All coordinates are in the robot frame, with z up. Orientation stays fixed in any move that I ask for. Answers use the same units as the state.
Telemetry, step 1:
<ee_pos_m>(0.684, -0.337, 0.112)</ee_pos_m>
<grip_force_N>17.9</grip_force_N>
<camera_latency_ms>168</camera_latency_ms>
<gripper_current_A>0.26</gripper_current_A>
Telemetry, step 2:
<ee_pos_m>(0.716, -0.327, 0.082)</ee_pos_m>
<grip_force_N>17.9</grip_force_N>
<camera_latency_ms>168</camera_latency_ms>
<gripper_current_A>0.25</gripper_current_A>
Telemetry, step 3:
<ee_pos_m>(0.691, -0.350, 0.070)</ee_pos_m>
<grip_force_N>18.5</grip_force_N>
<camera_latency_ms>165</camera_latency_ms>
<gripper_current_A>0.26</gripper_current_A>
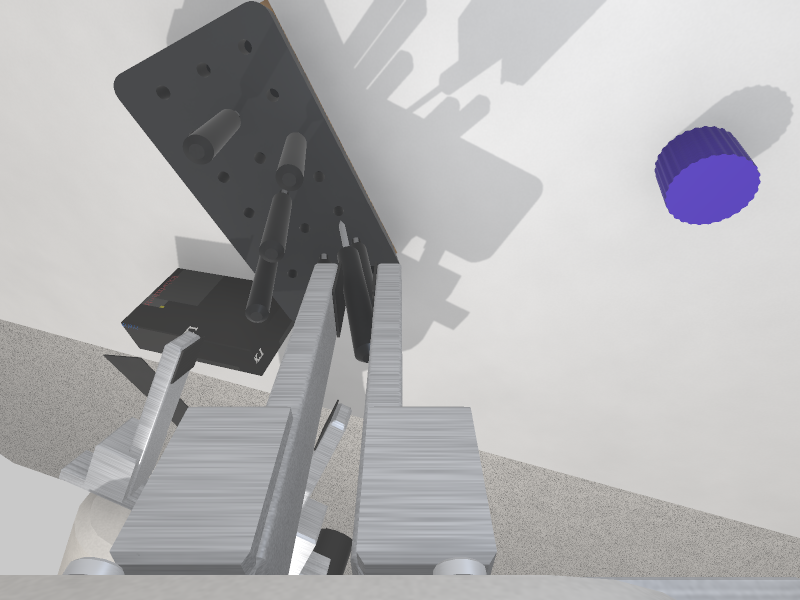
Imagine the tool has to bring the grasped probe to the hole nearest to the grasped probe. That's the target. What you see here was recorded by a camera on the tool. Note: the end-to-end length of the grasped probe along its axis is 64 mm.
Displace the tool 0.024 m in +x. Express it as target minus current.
(0.024, 0.000, 0.000)
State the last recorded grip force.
18.5 N
